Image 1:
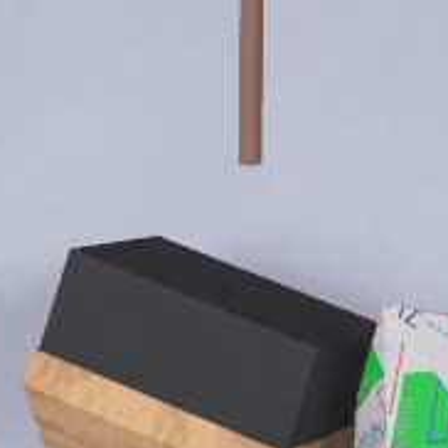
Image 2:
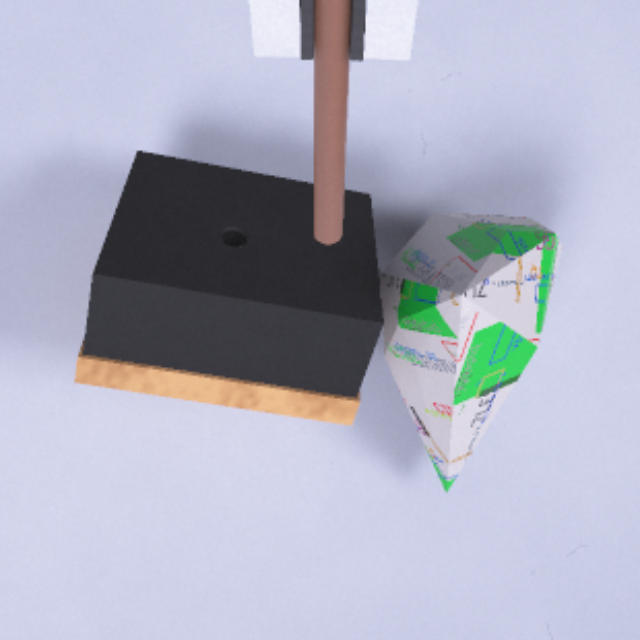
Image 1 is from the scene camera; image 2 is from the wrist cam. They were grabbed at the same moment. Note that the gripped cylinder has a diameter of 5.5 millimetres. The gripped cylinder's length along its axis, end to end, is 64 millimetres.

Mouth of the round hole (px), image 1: [214, 284]
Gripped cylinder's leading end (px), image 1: [250, 162]
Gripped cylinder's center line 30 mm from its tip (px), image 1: [251, 35]
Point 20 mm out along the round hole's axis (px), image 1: [238, 209]
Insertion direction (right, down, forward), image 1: [-0.31, 0.95, 0.08]
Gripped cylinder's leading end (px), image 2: [328, 232]
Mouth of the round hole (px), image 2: [234, 236]
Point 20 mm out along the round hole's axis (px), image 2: [248, 174]
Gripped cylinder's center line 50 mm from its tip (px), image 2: [332, 21]
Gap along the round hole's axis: 39.1 mm
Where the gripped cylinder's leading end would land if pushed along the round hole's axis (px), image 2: [285, 374]
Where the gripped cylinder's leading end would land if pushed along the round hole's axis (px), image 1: [199, 321]

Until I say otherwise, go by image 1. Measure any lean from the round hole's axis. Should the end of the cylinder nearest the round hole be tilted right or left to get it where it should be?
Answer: left

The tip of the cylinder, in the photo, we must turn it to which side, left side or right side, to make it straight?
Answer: left

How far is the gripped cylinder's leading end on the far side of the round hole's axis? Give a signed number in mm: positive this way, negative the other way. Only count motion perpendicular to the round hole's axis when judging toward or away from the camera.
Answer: -43.5

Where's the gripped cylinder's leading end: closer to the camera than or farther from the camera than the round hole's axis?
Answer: Closer

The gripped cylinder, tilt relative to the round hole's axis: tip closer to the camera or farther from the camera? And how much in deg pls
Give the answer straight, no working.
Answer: Farther, 8.2°

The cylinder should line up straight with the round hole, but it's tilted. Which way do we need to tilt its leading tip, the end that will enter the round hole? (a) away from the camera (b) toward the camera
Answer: b
